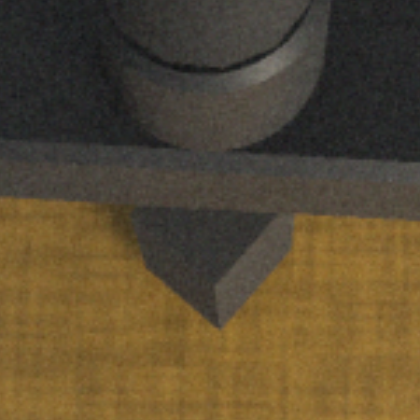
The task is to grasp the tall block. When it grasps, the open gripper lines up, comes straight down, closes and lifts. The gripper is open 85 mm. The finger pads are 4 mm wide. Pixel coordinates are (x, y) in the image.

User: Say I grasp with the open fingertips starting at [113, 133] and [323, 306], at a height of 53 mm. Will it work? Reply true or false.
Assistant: true
